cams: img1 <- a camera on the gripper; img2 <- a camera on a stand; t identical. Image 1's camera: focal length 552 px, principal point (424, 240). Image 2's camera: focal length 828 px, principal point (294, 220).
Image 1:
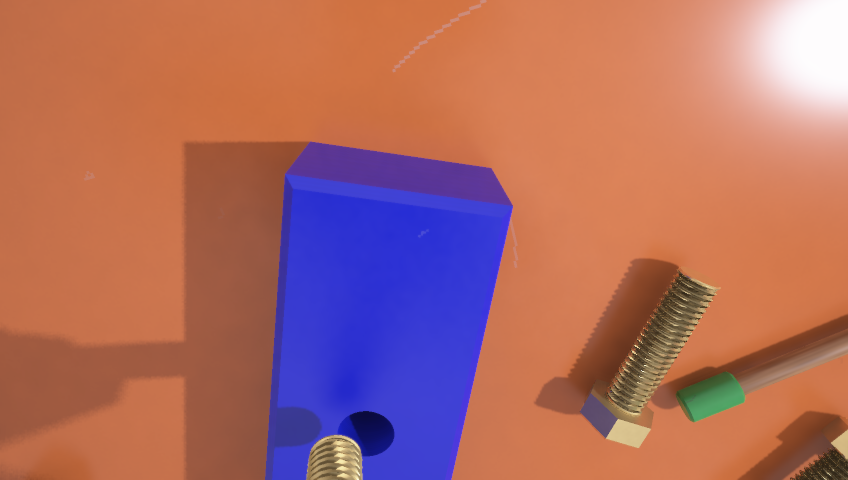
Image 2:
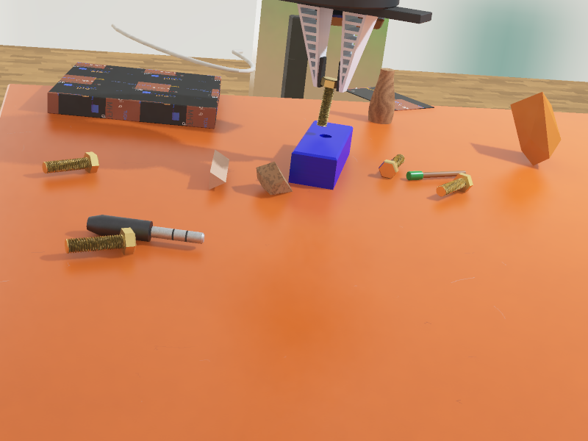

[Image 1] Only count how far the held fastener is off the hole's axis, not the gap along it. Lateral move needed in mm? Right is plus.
4.3 mm
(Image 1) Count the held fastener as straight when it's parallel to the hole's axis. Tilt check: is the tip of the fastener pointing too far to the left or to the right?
left
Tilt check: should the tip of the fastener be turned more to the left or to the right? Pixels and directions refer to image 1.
right
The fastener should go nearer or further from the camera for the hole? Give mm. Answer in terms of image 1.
Further, 1.8 mm.
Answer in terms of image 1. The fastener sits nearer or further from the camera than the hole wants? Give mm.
Nearer, 1.8 mm.
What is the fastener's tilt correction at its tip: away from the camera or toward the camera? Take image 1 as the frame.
The tip needs 3° toward the camera.
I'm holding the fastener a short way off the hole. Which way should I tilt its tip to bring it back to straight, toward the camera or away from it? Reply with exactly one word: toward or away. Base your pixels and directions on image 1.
toward
